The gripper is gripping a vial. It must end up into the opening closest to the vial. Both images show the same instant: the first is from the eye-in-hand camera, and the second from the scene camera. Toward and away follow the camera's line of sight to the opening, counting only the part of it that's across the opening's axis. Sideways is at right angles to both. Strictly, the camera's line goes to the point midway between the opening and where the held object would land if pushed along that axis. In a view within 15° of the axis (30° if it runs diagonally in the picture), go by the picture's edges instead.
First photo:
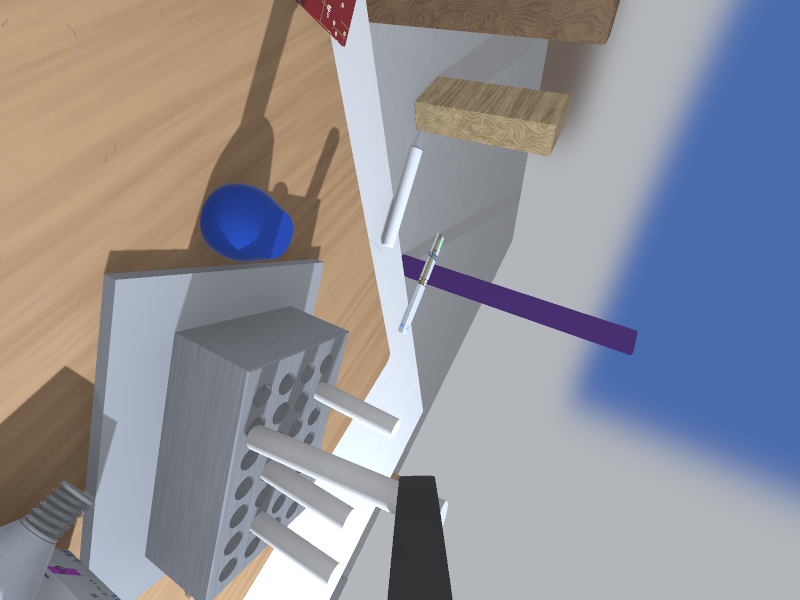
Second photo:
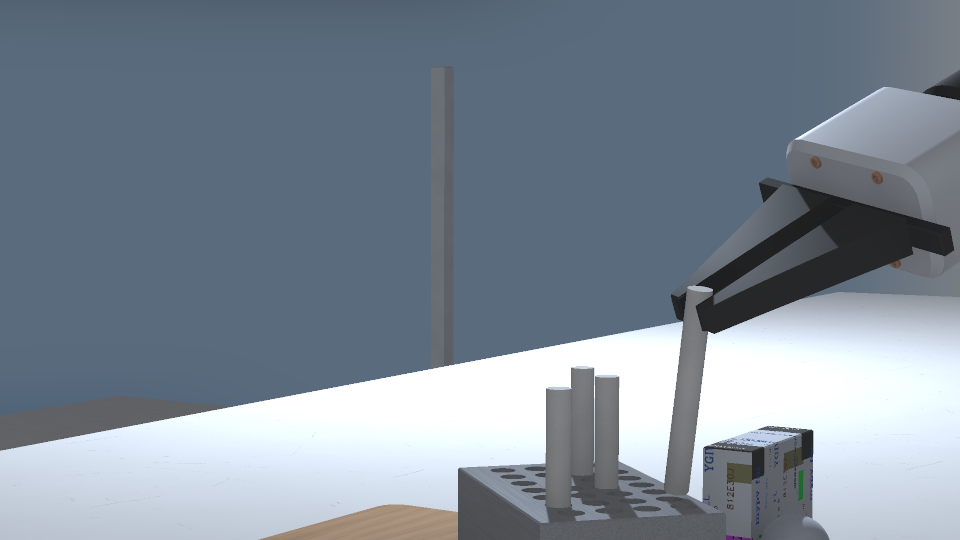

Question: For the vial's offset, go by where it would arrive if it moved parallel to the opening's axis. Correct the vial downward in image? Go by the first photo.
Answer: No

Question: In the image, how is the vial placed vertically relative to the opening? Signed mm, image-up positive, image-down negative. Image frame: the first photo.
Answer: -3.1 mm

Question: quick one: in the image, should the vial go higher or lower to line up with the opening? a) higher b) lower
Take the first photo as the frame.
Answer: a

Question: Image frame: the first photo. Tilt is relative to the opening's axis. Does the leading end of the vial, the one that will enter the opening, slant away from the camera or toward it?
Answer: away

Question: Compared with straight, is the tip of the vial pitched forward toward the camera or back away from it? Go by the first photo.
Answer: The tip is pitched back away from the camera.

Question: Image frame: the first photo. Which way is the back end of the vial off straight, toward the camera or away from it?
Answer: Toward the camera, by 8.5°.

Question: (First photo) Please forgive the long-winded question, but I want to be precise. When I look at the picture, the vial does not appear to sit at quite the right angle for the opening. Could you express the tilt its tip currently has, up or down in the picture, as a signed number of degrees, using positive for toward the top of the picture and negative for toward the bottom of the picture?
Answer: -5.7°

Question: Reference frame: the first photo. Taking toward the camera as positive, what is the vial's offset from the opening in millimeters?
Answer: 1.5 mm

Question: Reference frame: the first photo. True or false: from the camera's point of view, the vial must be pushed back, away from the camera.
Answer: True
